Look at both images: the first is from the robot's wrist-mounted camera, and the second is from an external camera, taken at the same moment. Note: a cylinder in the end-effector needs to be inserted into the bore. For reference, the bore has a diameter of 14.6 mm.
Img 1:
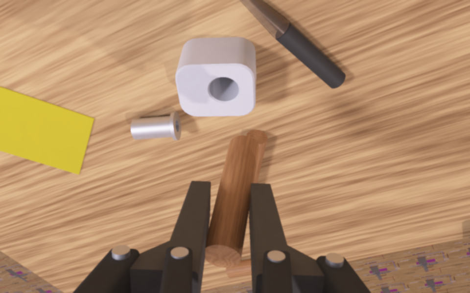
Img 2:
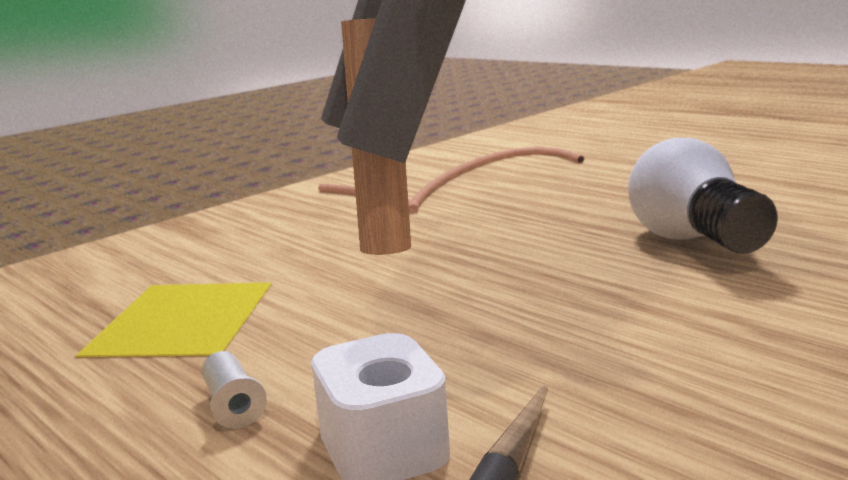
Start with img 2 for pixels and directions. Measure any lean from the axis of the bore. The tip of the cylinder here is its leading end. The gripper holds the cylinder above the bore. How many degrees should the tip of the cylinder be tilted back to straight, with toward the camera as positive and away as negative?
-6°
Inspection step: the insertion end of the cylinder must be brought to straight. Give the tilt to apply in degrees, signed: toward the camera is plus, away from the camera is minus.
-6°
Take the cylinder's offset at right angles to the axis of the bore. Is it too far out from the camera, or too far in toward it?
Too far in toward the camera, 10.8 mm.
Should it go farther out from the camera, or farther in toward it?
Farther out from the camera, 10.8 mm.
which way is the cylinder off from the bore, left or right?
right
